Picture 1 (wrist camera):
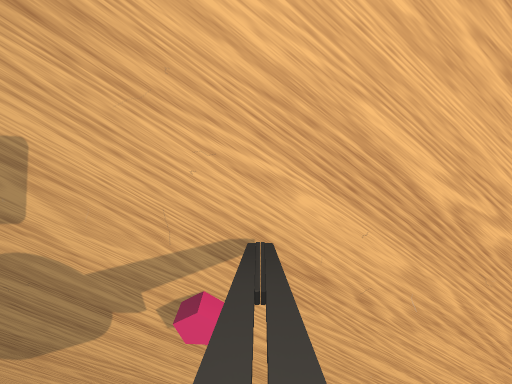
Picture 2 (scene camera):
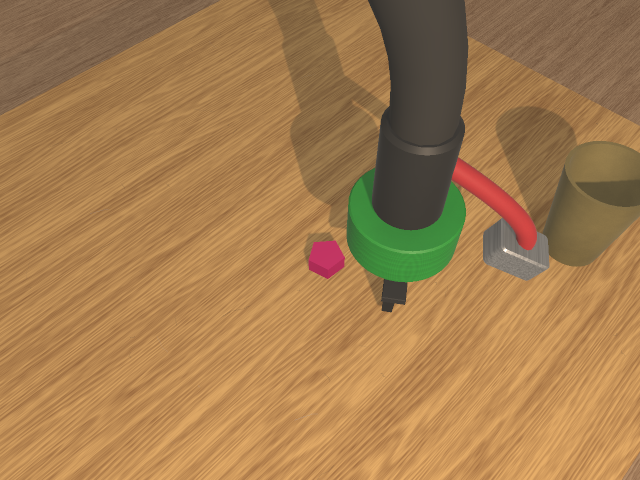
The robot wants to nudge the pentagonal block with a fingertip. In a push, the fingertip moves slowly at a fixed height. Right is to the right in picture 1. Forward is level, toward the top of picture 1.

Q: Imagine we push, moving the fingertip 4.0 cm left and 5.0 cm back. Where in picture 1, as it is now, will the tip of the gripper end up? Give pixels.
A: (199, 307)

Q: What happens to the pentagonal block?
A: It slides, and turns counterclockwise by about 25° (seen from above).
